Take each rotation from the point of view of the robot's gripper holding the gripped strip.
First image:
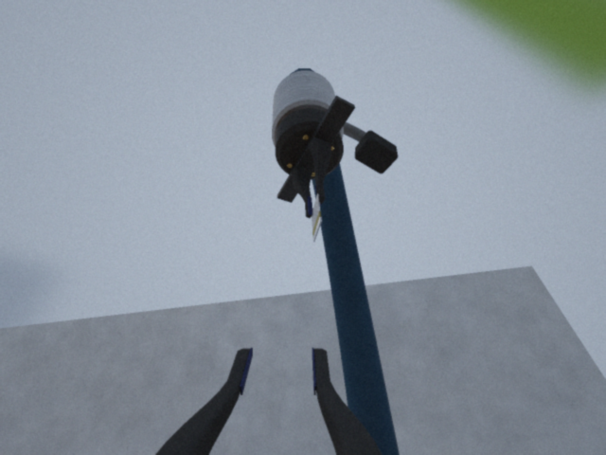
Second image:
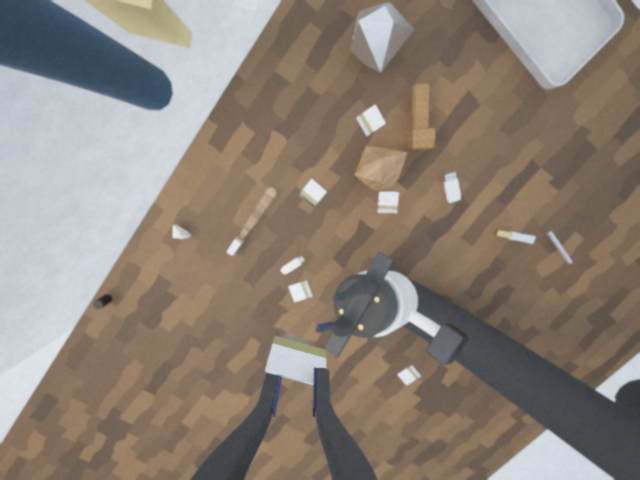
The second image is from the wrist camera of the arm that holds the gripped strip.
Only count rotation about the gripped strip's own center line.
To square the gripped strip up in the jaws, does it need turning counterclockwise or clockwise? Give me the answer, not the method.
Counterclockwise
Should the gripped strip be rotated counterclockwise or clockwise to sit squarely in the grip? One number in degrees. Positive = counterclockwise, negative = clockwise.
18
